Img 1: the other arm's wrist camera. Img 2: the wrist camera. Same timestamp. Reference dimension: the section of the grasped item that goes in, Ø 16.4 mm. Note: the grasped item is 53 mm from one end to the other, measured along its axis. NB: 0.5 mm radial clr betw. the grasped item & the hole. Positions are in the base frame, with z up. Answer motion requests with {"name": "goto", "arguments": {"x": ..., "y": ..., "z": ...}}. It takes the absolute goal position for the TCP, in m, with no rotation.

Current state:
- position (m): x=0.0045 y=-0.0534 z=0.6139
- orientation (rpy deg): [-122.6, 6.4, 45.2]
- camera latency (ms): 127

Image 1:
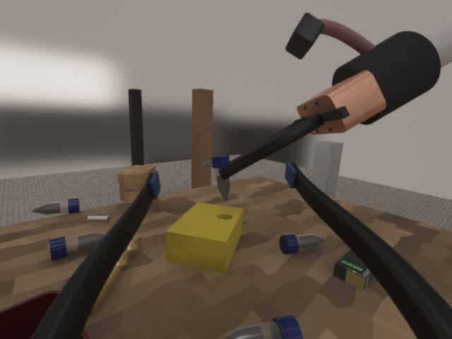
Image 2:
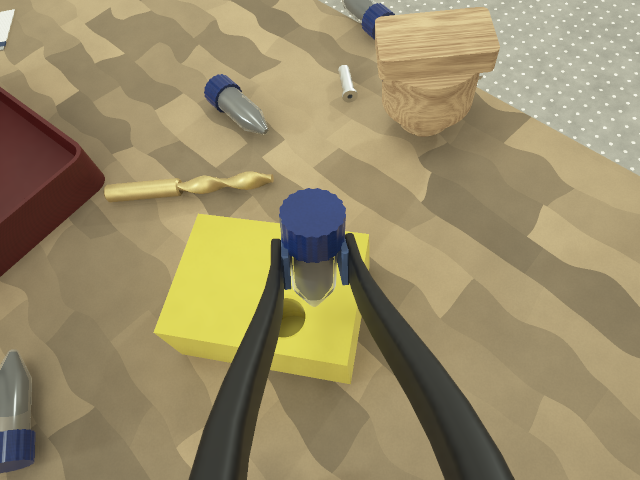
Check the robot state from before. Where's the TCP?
x=0.0045 y=-0.0534 z=0.6139
